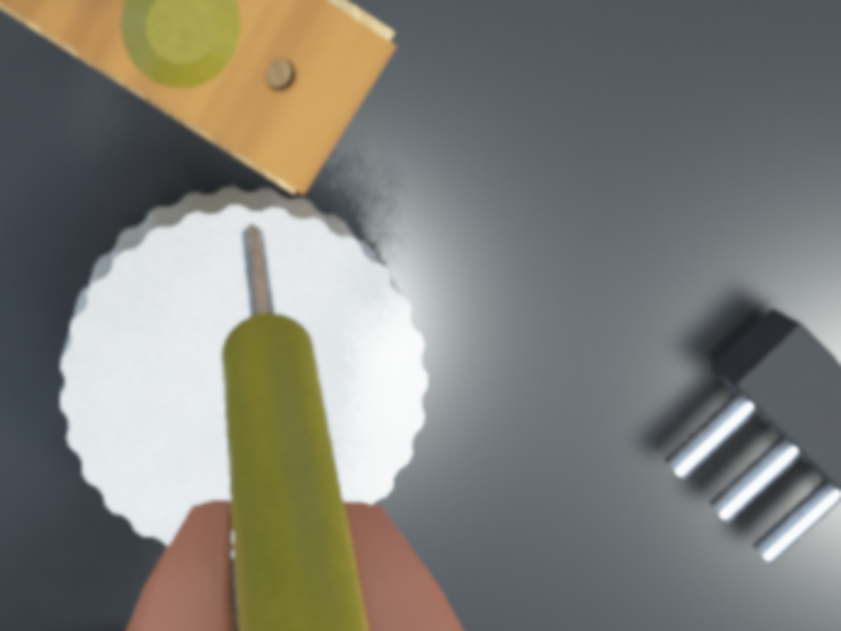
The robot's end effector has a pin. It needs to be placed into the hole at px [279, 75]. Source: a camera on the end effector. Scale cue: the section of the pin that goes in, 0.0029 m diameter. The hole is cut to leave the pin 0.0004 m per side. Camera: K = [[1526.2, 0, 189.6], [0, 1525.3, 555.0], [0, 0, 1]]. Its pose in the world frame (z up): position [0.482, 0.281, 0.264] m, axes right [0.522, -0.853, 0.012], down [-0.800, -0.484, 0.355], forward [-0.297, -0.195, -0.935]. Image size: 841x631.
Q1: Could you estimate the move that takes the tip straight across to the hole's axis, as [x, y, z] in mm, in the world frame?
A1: [16.2, 5.4, 0.0]

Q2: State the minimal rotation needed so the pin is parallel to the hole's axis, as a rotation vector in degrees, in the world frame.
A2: [-6, 10, 0]

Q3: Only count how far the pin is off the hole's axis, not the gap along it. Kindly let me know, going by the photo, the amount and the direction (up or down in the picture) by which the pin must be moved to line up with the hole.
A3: Up, 16.7 mm

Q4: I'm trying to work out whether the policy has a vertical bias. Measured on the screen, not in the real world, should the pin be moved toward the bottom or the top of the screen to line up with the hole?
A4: Top

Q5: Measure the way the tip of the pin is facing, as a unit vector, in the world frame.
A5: [0.17, 0.10, -0.98]

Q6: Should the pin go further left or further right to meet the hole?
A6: right

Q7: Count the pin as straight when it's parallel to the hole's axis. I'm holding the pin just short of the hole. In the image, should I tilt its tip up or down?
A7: Down

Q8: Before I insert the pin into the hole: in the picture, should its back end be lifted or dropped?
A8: Lifted

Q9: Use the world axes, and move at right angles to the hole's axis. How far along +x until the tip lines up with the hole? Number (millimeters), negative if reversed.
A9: +16.2
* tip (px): [251, 224]
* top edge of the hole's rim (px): [280, 59]
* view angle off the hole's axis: 5°
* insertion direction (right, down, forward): [-0.01, -0.35, 0.93]
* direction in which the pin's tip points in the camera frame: [-0.01, -0.53, 0.85]

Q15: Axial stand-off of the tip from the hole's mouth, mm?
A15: Hard to tell from nearly end-on: about 4 to 25 mm. A look from the side would help.
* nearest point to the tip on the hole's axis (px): [285, 80]
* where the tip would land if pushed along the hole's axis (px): [247, 212]
